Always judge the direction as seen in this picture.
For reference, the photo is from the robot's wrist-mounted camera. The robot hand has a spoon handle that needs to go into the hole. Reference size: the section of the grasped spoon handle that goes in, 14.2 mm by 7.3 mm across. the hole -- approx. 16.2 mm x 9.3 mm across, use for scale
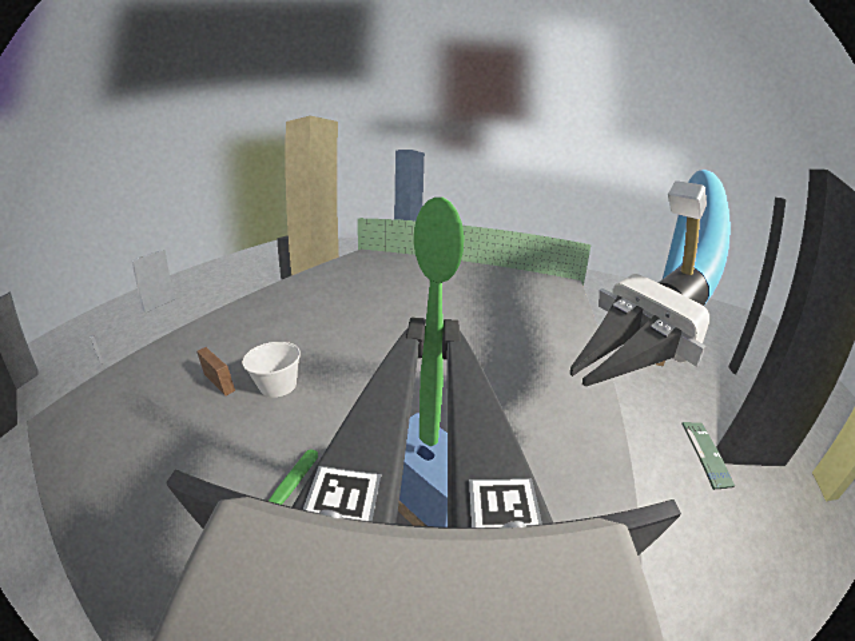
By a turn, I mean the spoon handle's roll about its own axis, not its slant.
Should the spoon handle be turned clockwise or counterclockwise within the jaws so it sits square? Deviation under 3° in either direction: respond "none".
Counterclockwise

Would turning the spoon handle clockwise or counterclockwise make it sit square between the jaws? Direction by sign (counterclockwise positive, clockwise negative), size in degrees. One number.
31
